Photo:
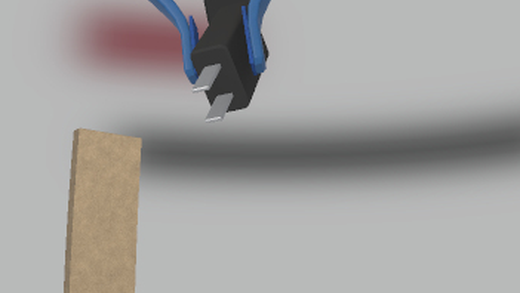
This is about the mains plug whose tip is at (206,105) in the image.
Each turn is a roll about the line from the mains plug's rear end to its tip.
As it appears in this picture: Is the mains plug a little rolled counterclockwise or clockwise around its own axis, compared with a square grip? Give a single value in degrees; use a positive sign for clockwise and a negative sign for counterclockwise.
-9.4
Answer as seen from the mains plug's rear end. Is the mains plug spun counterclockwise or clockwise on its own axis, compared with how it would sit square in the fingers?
clockwise
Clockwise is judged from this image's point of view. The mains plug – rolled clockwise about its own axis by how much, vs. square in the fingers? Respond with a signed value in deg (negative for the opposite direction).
-9.4
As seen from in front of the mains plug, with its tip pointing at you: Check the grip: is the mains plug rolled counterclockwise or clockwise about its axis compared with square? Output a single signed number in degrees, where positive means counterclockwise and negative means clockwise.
9.4
